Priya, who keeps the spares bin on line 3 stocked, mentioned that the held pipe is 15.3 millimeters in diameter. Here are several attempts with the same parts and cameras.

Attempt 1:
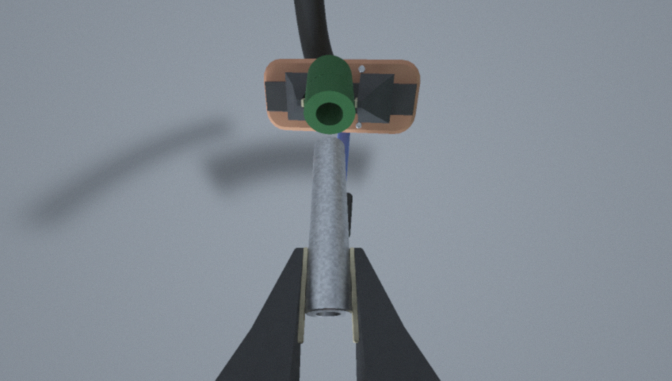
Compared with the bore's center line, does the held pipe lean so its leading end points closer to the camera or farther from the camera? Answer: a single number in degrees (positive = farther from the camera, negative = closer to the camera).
0

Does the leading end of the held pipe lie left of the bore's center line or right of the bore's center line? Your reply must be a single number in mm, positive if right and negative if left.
0.0

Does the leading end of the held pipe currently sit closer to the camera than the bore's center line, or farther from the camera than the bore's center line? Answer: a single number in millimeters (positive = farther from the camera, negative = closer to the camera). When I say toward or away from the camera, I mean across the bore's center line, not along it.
0.0

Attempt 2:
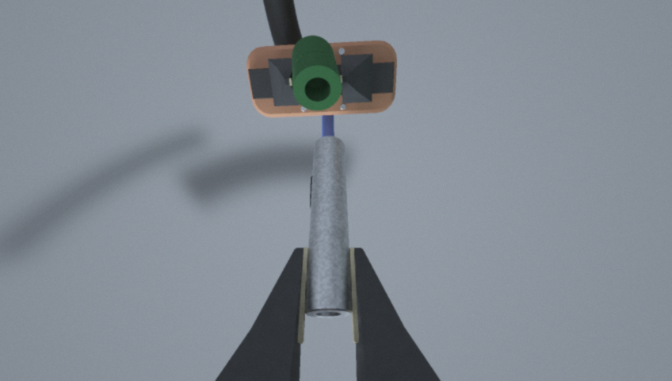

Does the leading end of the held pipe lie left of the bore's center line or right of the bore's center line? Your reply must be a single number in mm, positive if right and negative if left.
+1.6

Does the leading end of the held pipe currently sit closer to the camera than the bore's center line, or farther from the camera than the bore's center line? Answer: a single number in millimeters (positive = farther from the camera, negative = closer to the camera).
+3.5

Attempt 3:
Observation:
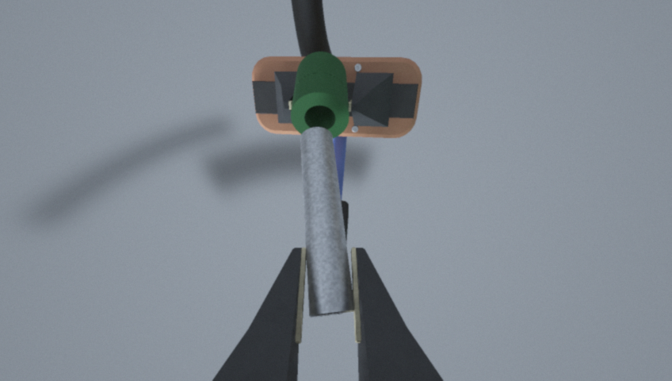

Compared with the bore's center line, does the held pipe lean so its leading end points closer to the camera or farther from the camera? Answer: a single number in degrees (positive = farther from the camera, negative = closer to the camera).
-7

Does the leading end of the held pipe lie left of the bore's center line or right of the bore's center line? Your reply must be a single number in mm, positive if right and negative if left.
-1.3

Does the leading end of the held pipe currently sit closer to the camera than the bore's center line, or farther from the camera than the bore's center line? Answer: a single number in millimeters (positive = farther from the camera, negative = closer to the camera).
+1.7

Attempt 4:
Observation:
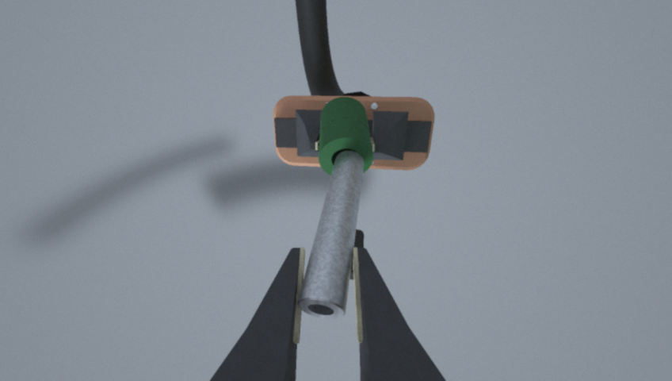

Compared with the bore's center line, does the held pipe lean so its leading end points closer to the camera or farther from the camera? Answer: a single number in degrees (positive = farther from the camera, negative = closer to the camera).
+7

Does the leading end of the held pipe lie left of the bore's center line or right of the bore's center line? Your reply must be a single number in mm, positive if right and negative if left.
+1.8

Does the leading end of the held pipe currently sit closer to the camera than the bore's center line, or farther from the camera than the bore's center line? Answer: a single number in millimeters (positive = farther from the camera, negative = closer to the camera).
+0.5

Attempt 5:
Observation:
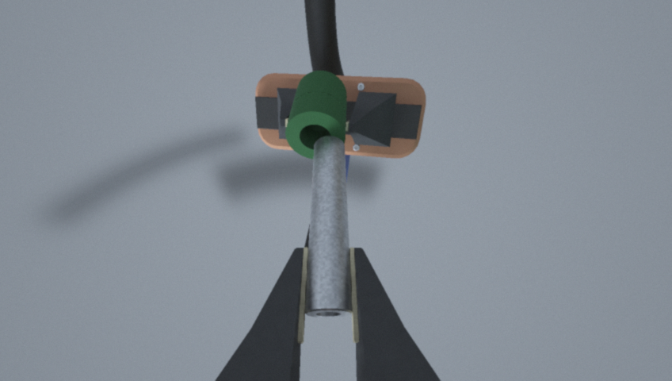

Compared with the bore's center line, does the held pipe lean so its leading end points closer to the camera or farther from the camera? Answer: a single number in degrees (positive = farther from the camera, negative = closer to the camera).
-3

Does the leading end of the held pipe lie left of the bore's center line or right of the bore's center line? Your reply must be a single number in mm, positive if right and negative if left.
+7.4

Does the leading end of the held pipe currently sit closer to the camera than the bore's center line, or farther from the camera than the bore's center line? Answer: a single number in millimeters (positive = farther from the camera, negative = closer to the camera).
+4.3

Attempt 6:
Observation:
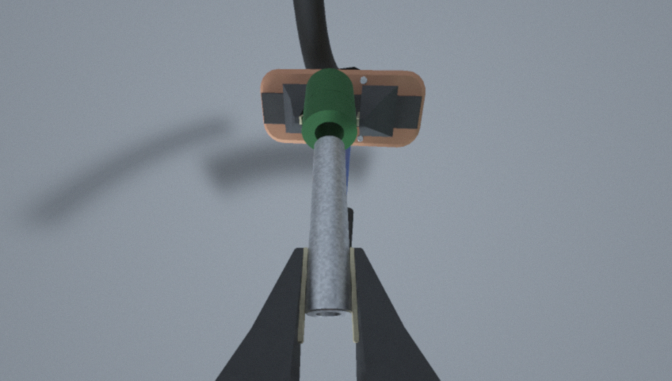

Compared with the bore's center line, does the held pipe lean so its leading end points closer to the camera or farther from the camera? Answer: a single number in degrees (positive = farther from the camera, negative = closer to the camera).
0

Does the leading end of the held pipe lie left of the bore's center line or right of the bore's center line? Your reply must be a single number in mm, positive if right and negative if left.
0.0

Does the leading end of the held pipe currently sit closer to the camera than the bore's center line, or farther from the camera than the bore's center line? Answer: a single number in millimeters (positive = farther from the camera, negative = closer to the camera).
0.0

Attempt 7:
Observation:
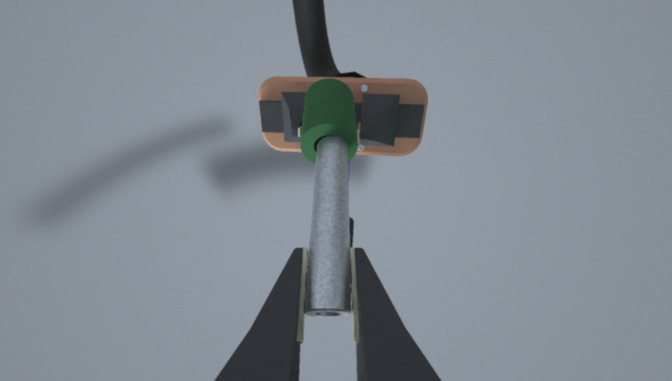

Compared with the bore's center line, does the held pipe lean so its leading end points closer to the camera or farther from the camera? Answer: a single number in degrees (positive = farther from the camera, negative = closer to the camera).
0

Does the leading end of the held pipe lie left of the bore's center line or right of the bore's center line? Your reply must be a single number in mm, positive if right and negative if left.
+1.6

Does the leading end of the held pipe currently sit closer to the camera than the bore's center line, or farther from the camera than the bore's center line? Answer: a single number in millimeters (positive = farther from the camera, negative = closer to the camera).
-0.6
